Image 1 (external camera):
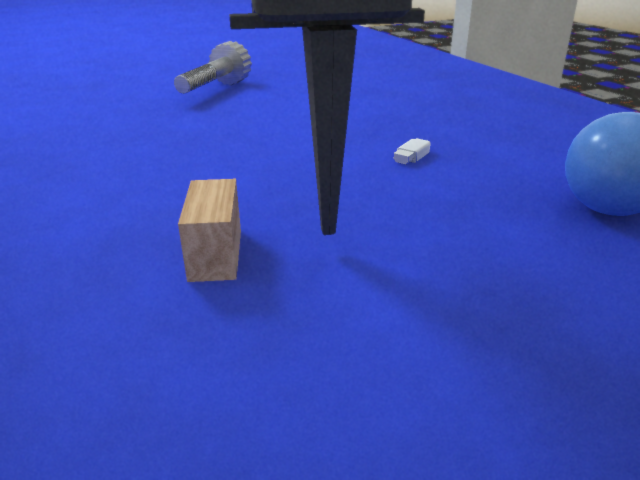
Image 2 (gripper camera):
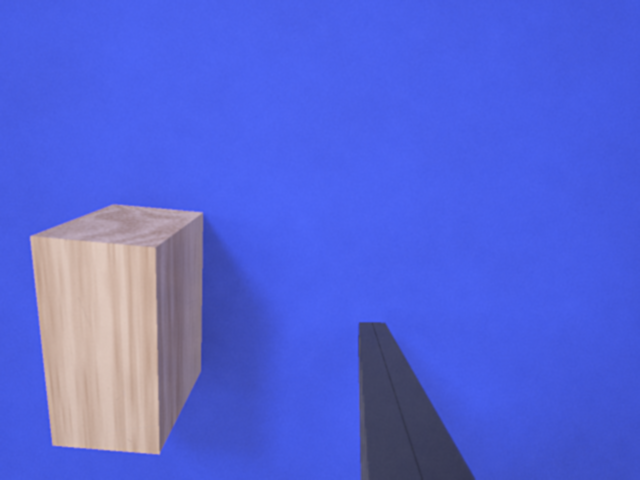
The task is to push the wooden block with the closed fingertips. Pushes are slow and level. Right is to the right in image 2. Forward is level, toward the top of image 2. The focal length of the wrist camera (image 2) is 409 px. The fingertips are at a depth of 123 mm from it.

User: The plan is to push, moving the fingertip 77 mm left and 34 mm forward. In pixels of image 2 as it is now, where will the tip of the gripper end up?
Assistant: [98, 219]

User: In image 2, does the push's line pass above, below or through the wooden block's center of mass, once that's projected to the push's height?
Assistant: Above it

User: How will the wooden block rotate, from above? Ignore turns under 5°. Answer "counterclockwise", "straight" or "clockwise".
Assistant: counterclockwise
